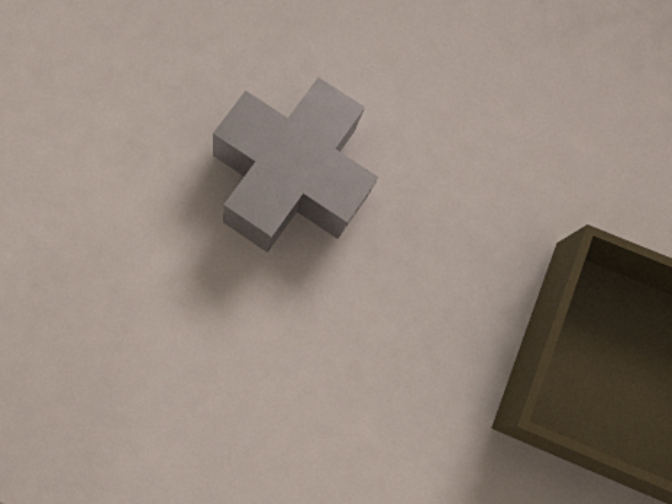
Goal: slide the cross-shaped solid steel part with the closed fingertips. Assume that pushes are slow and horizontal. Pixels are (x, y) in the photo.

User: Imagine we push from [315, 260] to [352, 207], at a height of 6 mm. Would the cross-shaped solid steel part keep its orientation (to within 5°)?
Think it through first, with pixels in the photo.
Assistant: In the photo, it goes mostly up.
The center of mass is at [292, 166]. Projected to the push's height, it's at [291, 171].
The push's line passes right of the center of mass.
Pushing up, right of the center of mass, turns it counterclockwise.
Answer: No
